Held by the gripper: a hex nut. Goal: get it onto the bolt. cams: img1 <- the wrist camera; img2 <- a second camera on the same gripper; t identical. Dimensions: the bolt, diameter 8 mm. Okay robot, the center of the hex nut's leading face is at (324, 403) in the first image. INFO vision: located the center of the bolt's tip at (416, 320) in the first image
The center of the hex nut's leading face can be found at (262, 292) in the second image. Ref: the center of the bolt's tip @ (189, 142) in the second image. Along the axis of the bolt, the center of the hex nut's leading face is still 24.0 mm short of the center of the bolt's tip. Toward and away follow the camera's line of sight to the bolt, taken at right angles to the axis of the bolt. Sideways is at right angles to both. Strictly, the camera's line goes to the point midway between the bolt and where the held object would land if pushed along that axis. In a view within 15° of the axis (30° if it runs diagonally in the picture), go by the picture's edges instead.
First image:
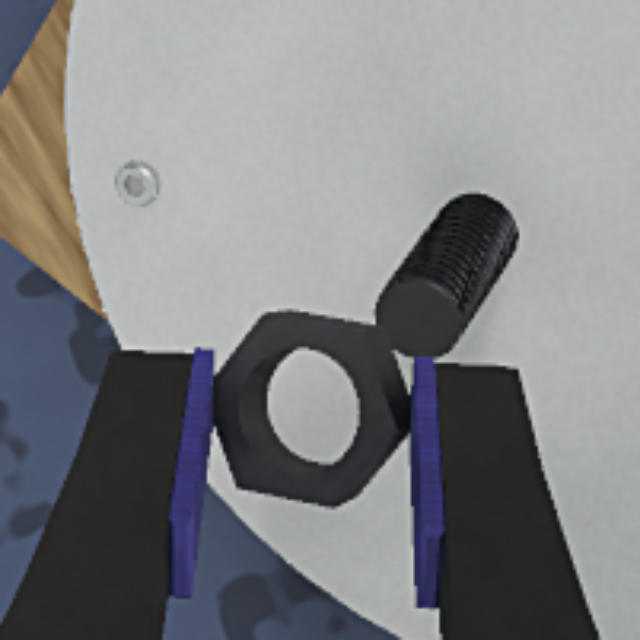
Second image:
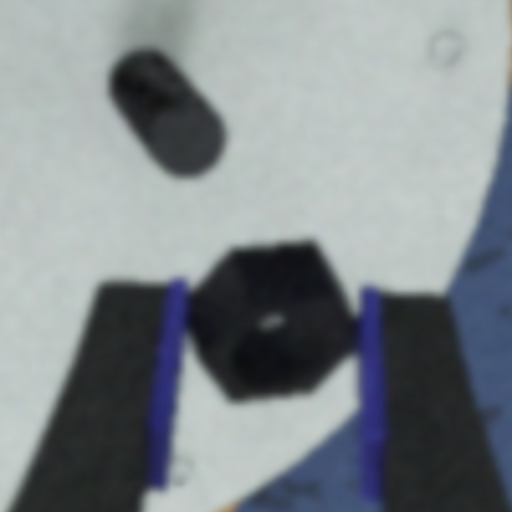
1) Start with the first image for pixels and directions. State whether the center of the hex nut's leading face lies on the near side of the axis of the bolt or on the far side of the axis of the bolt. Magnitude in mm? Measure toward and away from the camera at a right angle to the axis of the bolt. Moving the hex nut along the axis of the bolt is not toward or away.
Near side, 4.5 mm

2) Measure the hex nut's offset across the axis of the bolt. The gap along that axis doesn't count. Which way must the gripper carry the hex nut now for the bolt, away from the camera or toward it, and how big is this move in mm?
Away from the camera, 4.5 mm.

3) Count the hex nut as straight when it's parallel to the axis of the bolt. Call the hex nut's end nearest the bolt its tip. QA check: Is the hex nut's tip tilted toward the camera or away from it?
The tip is tilted 22° away from the camera.
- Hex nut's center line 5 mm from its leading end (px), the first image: (305, 409)
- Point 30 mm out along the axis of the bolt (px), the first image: (294, 499)
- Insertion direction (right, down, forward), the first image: [0.36, -0.53, 0.76]
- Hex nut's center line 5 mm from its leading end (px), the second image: (276, 336)
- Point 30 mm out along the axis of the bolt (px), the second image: (286, 264)
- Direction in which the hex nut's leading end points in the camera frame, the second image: [-0.23, -0.79, 0.56]
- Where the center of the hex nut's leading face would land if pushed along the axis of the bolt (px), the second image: (188, 192)
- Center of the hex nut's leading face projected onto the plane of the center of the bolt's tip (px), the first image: (421, 267)
